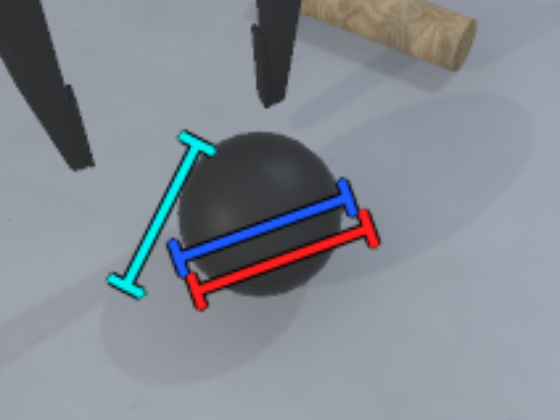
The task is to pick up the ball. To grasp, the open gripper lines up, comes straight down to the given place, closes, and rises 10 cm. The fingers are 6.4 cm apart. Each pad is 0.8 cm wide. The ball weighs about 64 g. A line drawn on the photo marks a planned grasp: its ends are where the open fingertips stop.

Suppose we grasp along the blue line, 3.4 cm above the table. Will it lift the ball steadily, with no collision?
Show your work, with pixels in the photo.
Open fingertips: [178, 258] and [347, 197]
Way in: clear.
The fingers overlap it by 2.4 cm from their tips.
Width at the pads: 5.6 cm
Once gripped, the pads press on it about 15° from head-on.
Weight: about 64 g
Center of mass: [260, 214], 1.0 cm horizontally from the middle of where it's gripped
The pads can hold that.
Answer: Yes
